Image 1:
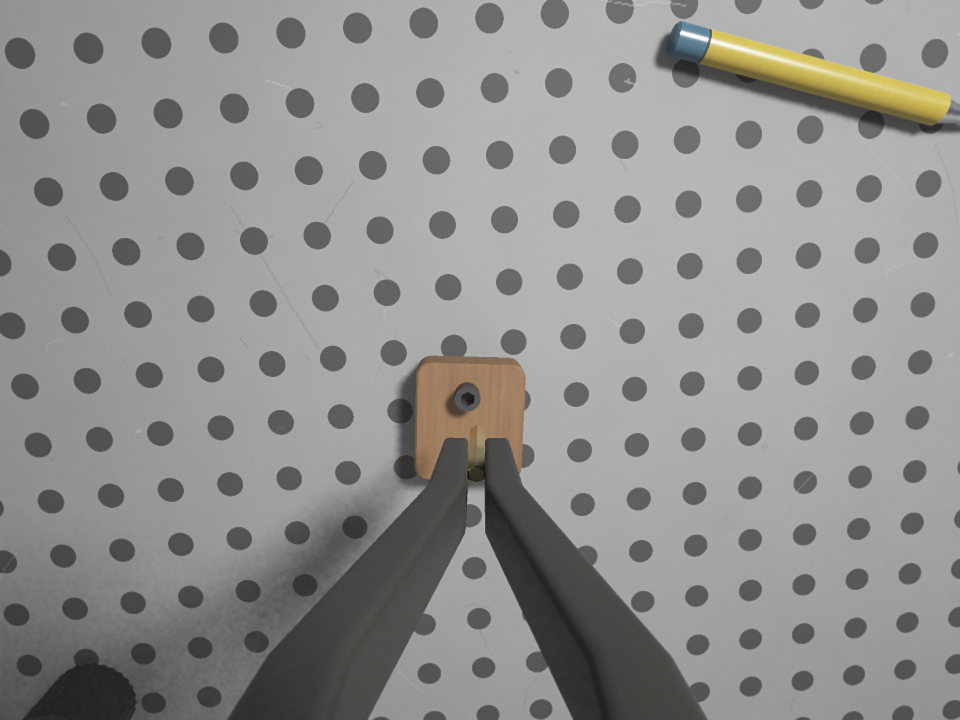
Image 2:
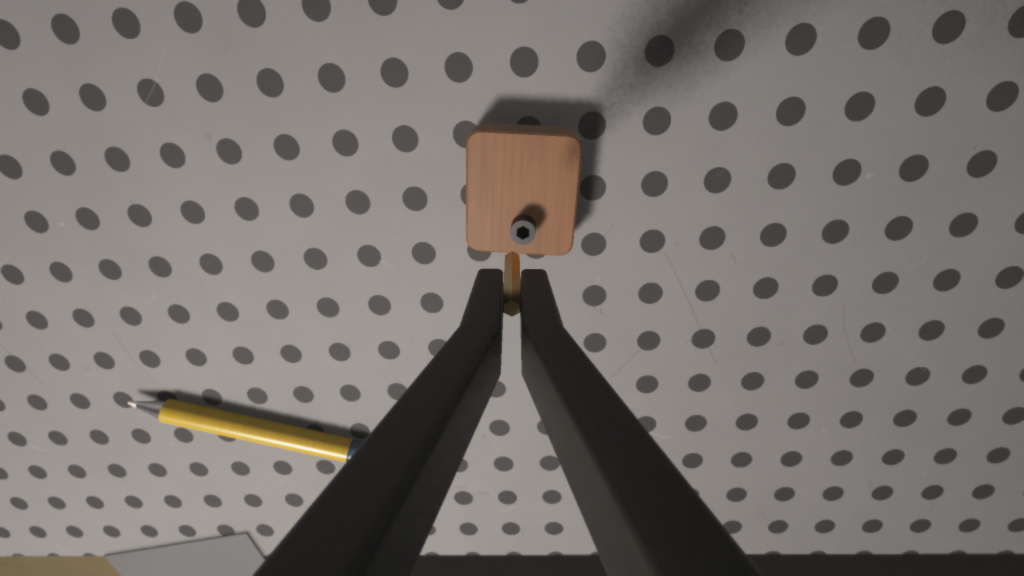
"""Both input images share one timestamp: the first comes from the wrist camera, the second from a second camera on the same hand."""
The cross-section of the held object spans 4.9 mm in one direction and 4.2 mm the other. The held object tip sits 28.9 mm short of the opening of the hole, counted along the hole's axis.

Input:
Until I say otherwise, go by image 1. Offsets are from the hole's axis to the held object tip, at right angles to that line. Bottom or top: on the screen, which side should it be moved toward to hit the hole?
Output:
top

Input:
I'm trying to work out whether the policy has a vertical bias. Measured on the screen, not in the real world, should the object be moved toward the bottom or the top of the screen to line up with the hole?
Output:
Top

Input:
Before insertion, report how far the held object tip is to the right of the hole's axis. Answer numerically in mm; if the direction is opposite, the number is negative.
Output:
2

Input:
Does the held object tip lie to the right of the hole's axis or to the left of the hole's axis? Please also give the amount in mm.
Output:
right, 2 mm

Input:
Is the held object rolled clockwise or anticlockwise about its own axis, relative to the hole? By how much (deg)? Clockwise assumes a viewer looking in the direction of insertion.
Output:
anticlockwise, 2°

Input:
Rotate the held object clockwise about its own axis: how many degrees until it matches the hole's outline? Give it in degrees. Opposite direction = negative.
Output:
2

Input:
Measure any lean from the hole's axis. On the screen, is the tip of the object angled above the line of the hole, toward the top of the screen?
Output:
Yes

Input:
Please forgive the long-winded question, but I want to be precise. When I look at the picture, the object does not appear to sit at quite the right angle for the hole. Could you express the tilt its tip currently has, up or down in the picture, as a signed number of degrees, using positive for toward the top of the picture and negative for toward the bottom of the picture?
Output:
+2°

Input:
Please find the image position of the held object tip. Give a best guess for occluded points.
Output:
[477, 431]

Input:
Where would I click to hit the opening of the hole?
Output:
[467, 399]

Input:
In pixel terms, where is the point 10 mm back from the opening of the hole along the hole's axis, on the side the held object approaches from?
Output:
[468, 406]

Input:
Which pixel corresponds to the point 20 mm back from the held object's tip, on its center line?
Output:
[476, 456]

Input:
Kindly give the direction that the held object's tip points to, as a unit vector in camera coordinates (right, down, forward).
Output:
[0.01, -0.22, 0.97]

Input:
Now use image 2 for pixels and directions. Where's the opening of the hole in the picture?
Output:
[522, 232]

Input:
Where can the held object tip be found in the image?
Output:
[512, 258]

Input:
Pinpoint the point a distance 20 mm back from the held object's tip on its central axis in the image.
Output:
[512, 286]

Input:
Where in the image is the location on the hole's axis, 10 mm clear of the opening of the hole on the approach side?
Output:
[521, 243]

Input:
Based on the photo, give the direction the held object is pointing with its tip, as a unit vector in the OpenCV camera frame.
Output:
[0.00, -0.41, 0.91]

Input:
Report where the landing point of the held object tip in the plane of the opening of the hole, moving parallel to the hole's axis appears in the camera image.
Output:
[517, 225]

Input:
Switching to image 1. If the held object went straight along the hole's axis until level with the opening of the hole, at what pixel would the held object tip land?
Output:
[473, 406]

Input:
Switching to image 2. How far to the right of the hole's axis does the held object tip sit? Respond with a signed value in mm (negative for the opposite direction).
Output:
-2

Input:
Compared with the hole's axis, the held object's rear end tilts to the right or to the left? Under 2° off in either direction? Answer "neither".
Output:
right

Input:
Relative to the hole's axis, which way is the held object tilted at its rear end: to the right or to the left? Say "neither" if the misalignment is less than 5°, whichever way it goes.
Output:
neither
